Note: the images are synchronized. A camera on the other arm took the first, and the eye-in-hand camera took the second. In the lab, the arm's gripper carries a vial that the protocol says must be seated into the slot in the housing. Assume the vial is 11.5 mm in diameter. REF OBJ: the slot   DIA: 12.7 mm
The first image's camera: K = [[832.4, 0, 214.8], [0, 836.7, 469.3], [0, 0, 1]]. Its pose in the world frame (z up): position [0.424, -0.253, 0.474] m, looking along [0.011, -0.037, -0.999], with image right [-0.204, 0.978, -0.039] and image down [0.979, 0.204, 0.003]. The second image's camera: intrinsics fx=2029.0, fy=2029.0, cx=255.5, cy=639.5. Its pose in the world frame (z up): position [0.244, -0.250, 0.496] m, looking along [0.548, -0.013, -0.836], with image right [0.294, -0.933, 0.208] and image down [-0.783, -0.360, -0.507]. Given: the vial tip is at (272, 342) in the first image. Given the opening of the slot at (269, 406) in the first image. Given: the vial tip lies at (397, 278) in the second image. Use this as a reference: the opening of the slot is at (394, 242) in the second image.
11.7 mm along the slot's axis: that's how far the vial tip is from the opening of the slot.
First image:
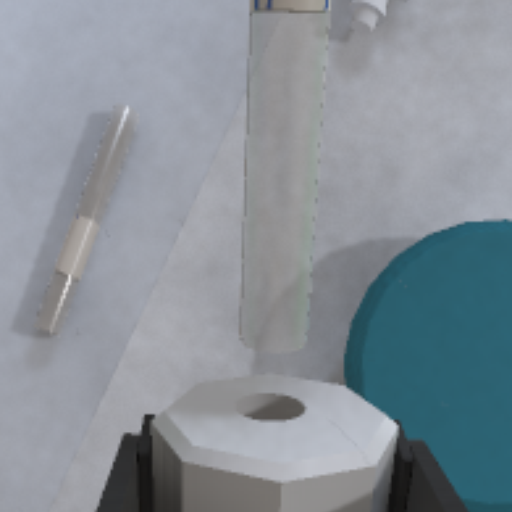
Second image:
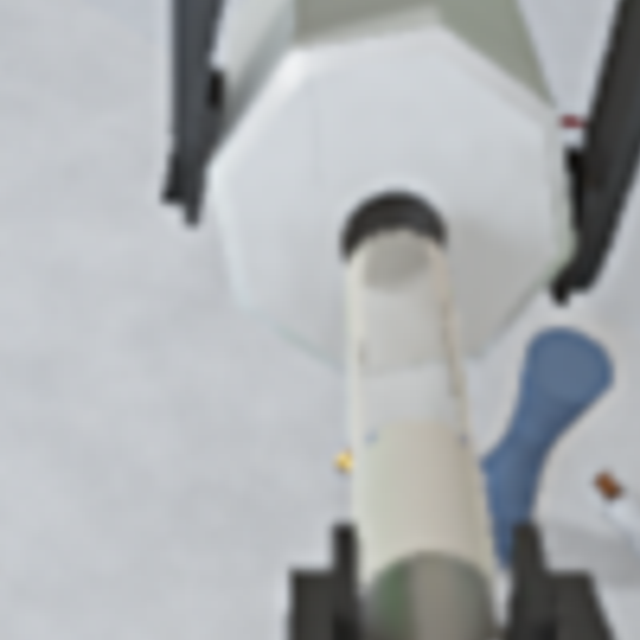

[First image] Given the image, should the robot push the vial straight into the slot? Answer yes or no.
Yes. It's lined up and straight, so slide it straight in.
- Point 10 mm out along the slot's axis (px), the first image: (272, 352)
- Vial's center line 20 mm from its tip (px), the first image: (279, 222)
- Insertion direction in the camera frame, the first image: [-0.02, 0.89, 0.46]
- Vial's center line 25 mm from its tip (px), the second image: (405, 368)
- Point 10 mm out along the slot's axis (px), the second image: (397, 273)
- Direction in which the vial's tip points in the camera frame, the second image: [0.03, -0.51, 0.86]
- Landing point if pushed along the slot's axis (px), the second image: (394, 242)
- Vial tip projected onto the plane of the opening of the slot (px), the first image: (269, 406)
